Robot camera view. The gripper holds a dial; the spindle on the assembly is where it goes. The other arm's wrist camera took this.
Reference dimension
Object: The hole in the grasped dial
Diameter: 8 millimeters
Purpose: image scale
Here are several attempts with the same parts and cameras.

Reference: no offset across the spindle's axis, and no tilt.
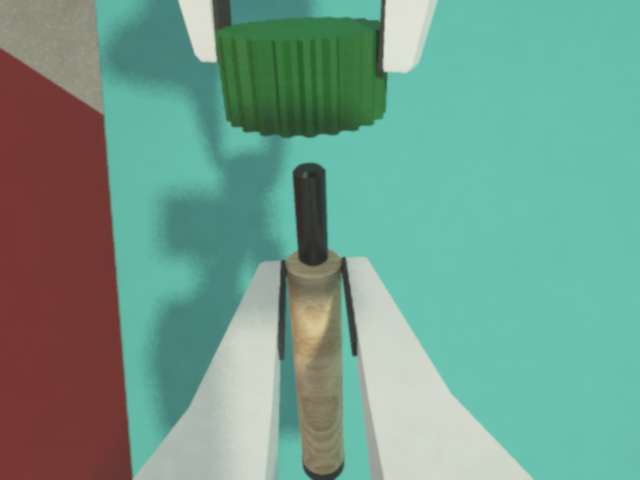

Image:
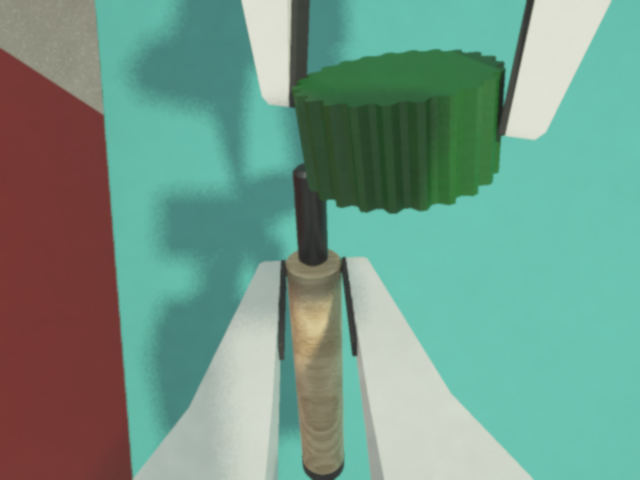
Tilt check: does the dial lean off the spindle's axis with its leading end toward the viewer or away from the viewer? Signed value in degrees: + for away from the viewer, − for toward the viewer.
1.0
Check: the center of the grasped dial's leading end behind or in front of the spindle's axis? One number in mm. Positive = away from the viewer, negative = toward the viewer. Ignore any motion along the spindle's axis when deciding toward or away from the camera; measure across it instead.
-19.5
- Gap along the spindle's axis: 7.8 mm

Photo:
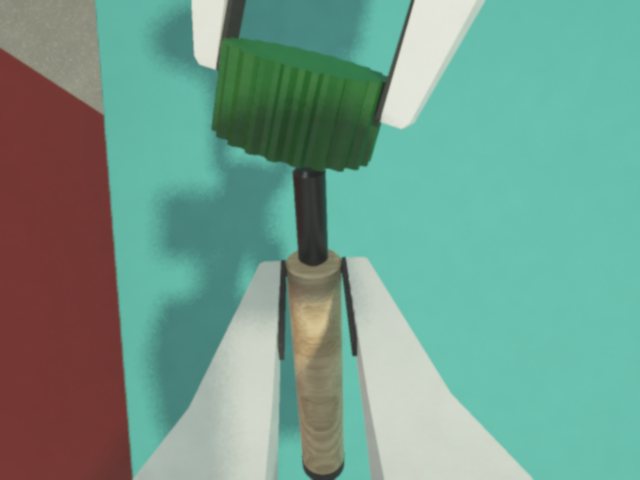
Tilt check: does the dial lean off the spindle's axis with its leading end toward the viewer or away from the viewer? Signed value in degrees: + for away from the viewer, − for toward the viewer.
-3.4
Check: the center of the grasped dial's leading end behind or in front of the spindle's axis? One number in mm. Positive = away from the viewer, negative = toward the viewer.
-4.3
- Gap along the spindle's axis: 7.9 mm

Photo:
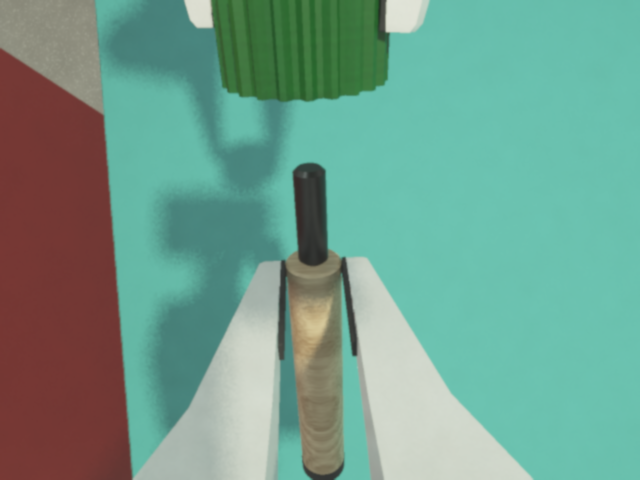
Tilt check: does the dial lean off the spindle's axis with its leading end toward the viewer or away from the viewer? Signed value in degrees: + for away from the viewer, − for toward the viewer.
0.1
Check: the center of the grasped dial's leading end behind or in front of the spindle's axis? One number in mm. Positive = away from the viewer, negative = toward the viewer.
0.0
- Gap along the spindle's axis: 19.2 mm

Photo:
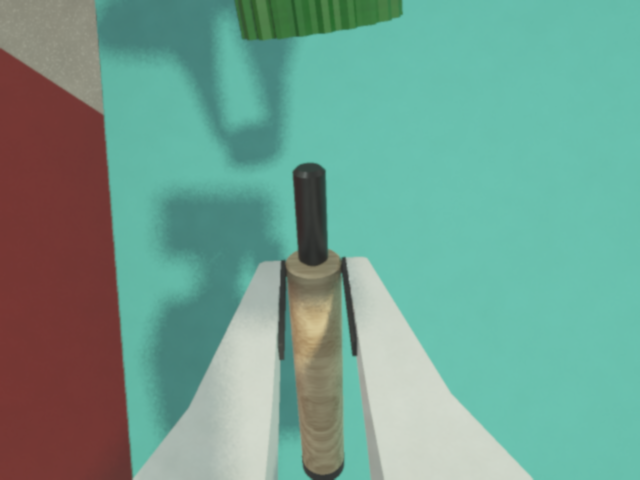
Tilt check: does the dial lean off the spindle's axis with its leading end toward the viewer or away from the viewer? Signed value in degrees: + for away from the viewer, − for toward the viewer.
-2.3
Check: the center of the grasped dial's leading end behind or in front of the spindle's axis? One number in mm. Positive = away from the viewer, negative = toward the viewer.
7.7
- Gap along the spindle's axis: 28.3 mm

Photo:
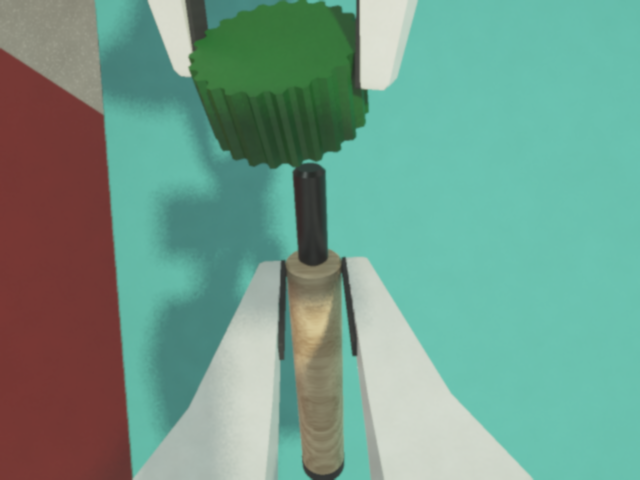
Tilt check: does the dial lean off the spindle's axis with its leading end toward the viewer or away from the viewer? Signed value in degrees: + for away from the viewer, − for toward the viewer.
19.8
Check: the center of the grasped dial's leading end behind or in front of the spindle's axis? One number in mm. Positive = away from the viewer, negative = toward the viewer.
1.3
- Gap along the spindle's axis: 11.7 mm

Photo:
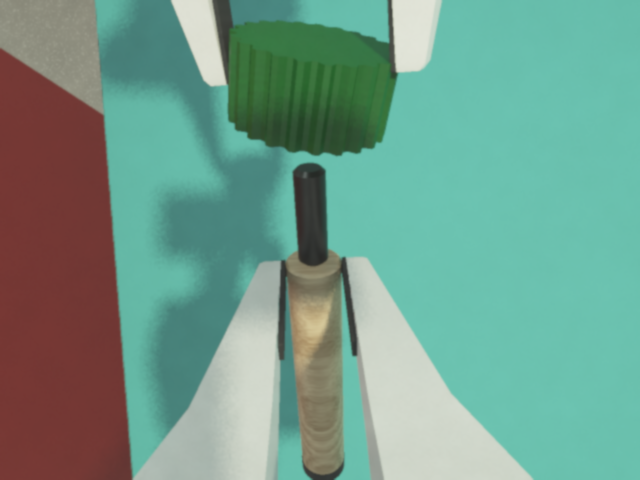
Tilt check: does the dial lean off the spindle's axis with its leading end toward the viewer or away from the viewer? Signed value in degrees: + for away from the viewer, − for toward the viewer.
4.1
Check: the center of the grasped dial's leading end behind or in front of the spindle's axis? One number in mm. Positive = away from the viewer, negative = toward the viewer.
0.0
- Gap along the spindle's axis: 10.5 mm

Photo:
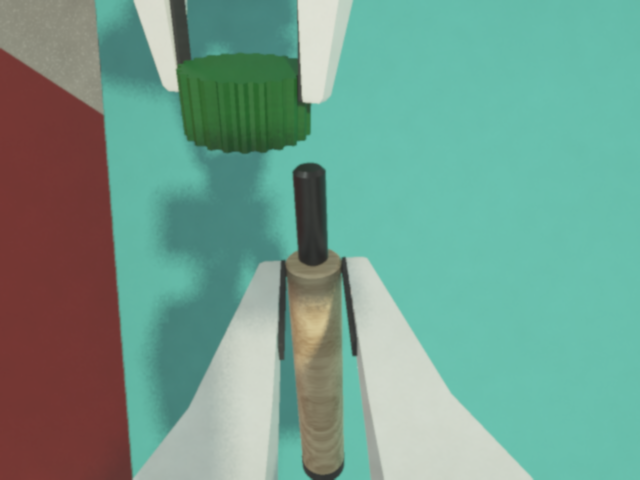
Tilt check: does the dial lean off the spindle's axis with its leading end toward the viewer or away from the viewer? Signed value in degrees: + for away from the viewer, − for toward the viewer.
1.6
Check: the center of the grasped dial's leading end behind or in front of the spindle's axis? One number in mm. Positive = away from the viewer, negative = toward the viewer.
25.9
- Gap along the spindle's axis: 1.2 mm
